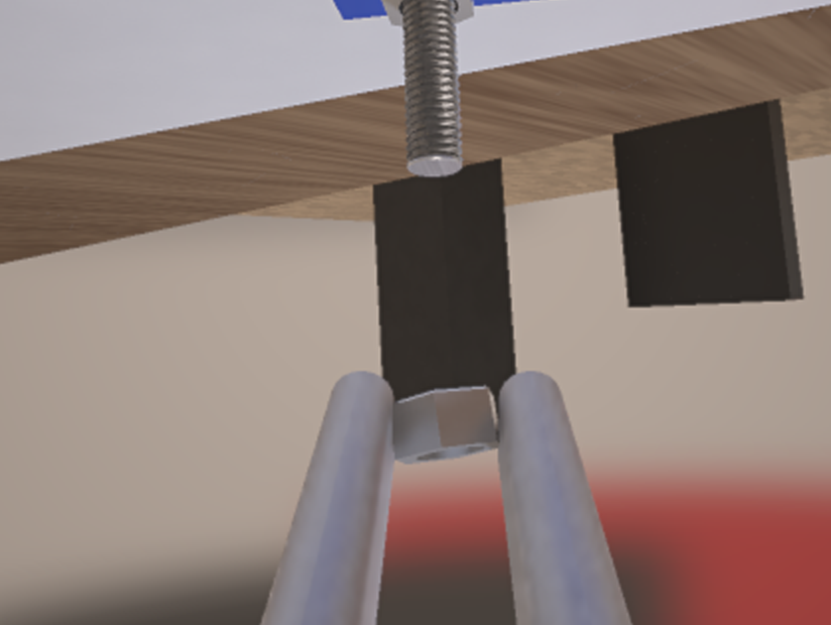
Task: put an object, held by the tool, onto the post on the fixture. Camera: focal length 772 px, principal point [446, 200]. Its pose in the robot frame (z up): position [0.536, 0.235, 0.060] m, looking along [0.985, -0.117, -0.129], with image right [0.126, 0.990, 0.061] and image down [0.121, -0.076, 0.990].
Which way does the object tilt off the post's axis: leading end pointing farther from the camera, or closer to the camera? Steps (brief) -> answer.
If it were straight, the object would be seen about 88° from end-on
It's seen about 80° from end-on
Its back end leans 88 - 80 = 8° closer to the camera, so its leading end points farther from the camera
So: farther
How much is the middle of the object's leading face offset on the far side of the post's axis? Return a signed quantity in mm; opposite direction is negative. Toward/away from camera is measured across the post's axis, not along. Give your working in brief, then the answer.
Leading end at [442, 399], post at [434, 168]
Gap along the axis ≈ 31.0 mm
Pushed straight on, it lands at [433, 174]
Its miss has a component of 5.9 px farther from the camera
Scale that way ≈ 2.32 px/mm
Offset = 5.9 / 2.32 = 2.5 mm
So: 2.5
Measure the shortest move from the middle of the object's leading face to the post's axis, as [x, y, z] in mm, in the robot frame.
[-2.5, 0.5, -0.4]
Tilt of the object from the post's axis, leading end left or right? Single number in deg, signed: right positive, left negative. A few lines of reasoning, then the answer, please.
Leading end at [442, 399]
10 mm back along its center line: [454, 479]
If it were straight, that would be at [445, 480]
The difference has a component of 9.0 px right
At about 7.96 px/mm, that's 9.0 / 7.96 = 1.1 mm
Its back end leans asin(1.1 / 10) = 6° that way, so its leading end points left
So: -6
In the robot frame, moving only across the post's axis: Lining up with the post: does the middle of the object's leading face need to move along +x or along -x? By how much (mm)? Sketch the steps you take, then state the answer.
Move right ≈ 0.2 mm, along [0.13, 0.99, 0.02]
Move farther from the camera ≈ -2.5 mm, along [0.98, -0.14, 0.16]
x: 0.2 × 0.13 + -2.5 × 0.98 = -2.4 mm
So: -x, 2.4 mm
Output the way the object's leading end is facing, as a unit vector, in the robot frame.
[0.27, -0.13, -0.95]
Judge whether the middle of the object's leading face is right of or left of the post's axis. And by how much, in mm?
left, 0.2 mm
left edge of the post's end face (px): [407, 169]
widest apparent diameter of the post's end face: 55 px
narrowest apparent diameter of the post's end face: 18 px
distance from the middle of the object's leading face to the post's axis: 2.5 mm
